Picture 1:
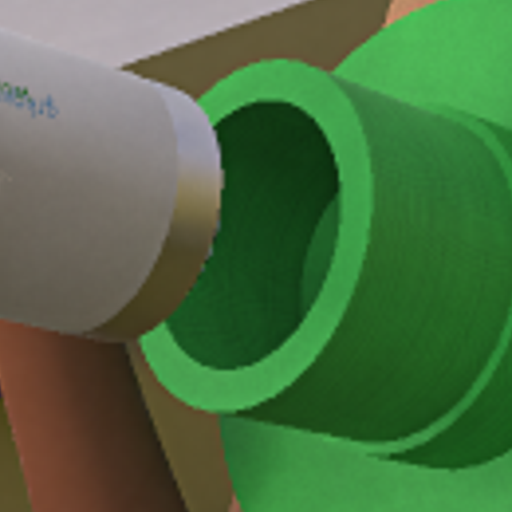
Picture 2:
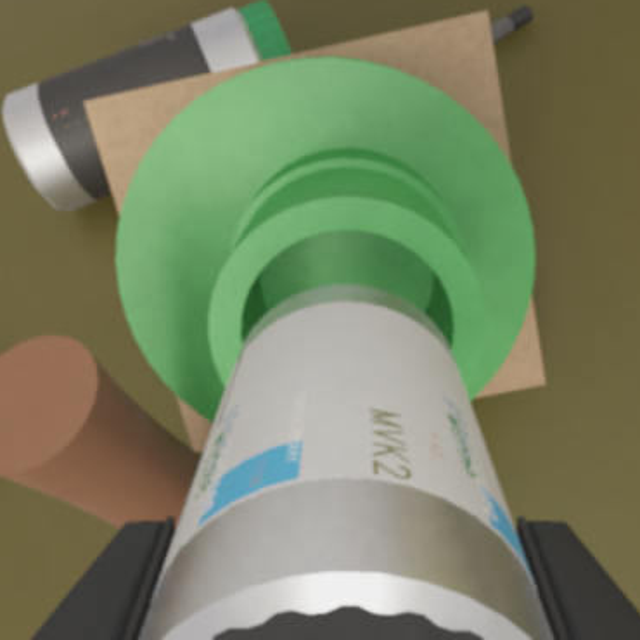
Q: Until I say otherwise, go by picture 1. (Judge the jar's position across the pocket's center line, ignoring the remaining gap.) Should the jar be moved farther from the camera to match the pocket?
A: No
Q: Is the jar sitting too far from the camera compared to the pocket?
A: Yes
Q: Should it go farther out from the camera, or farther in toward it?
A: Farther in toward the camera, 1 mm.
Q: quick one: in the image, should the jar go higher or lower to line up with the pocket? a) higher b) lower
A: a
